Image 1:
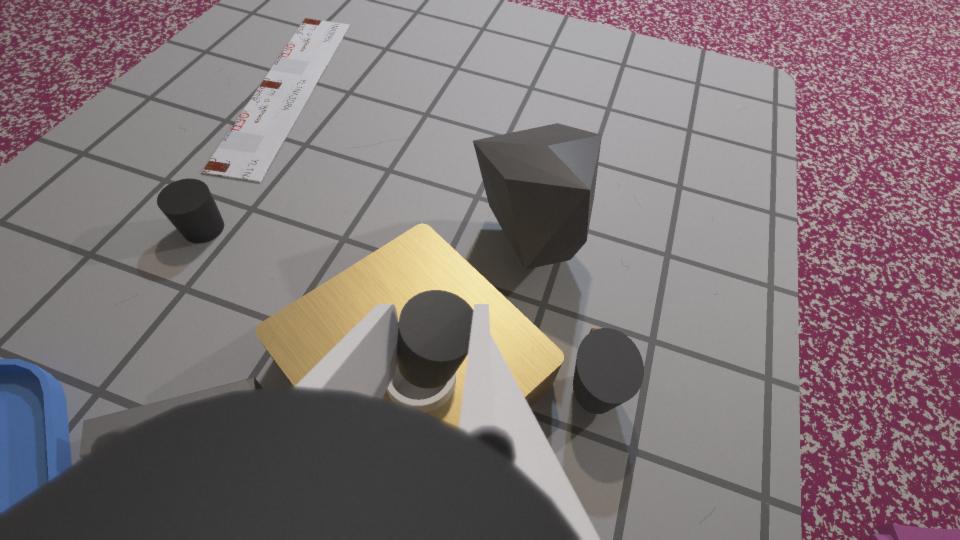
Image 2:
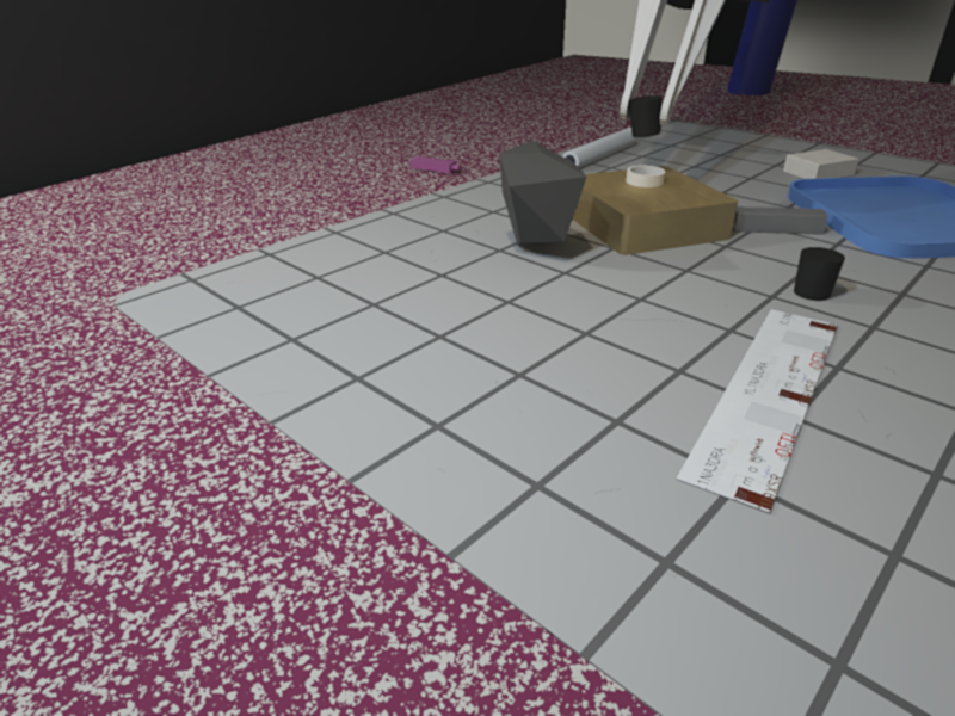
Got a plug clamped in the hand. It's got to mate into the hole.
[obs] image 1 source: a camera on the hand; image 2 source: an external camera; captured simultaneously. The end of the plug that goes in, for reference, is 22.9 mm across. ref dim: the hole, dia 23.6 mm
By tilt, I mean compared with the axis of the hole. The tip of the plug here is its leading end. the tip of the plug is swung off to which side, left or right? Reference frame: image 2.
right

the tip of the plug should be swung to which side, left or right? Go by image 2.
left

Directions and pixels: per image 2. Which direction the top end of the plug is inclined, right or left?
It is inclined to the left.

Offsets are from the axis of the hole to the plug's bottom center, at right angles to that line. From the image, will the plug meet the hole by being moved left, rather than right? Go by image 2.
No

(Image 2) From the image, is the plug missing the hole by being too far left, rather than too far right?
Yes

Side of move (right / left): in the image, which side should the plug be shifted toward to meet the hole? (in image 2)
Right

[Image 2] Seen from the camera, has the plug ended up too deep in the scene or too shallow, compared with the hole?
Too deep

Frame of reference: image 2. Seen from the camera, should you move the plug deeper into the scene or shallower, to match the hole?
Shallower
